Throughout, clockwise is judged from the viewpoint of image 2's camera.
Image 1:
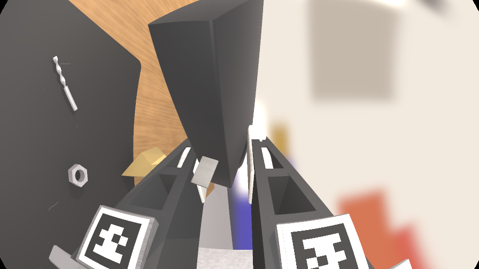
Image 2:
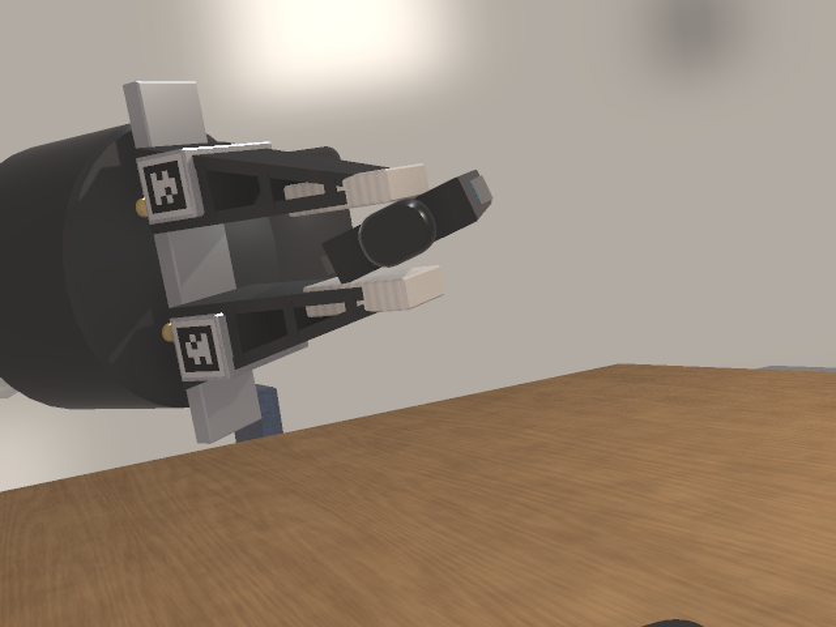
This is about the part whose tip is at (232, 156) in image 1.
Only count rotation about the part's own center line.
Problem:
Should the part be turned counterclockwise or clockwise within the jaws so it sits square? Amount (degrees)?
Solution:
17° clockwise
